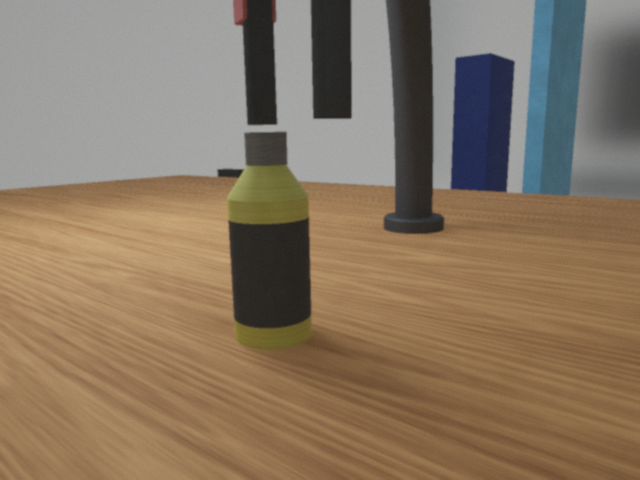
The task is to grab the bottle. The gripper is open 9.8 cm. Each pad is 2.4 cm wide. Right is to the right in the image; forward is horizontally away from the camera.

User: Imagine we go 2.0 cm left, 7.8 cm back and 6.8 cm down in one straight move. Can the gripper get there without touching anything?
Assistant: No
